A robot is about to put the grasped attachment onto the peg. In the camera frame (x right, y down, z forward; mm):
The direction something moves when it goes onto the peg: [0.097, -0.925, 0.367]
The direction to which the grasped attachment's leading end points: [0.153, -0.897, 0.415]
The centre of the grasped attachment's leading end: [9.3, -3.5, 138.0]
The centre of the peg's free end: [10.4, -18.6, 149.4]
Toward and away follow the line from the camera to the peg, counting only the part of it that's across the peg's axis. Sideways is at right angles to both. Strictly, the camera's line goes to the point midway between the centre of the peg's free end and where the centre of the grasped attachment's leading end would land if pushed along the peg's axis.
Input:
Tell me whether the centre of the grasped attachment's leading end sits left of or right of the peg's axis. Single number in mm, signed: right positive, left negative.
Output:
1

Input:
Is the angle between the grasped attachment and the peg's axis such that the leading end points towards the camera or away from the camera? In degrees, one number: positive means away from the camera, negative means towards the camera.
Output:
3

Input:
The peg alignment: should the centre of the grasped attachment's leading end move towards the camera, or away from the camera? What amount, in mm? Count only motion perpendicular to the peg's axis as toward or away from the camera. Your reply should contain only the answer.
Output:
5 mm away

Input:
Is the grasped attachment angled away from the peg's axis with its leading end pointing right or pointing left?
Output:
Right
